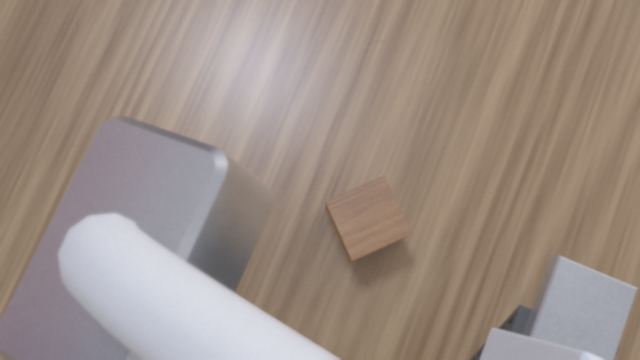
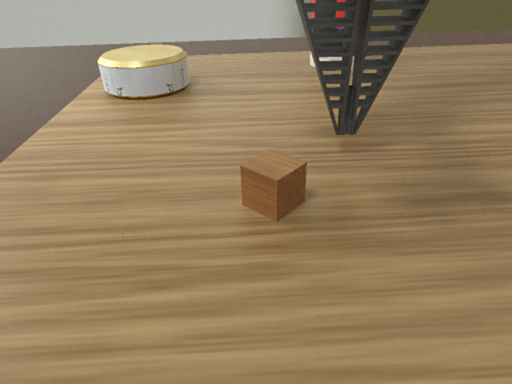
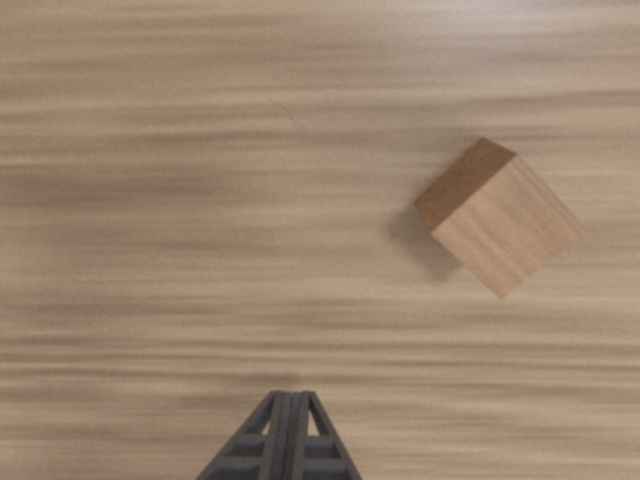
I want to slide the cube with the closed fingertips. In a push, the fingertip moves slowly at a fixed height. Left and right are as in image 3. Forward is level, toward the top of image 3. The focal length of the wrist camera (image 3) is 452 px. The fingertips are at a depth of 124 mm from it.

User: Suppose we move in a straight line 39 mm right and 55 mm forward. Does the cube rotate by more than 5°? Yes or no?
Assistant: Yes

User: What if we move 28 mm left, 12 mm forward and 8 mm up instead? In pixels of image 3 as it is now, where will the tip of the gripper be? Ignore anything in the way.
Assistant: (177, 379)

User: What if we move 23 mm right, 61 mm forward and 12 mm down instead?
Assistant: (383, 167)
